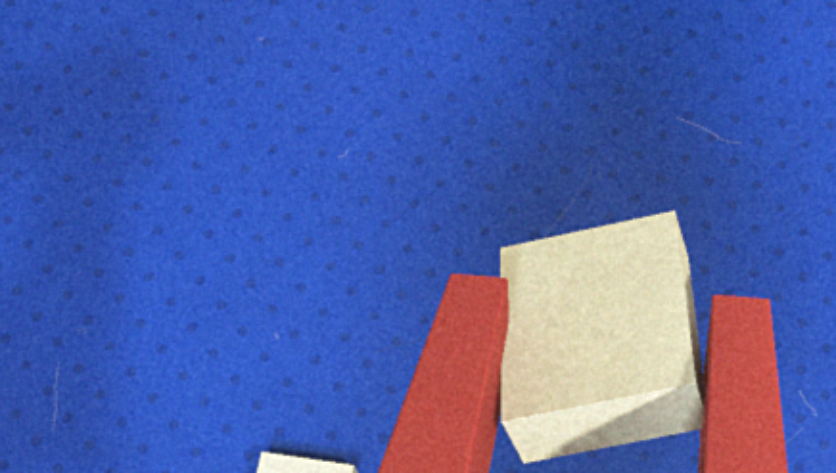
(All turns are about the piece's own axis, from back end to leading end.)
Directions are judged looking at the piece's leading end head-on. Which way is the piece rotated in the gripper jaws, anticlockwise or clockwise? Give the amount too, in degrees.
clockwise, 15.1 deg
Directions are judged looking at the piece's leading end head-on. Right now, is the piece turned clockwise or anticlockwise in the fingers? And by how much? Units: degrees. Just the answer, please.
clockwise, 15.1 deg
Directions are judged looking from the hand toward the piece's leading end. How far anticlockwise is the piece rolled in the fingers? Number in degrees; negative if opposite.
+15.1
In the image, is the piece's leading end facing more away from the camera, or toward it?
away
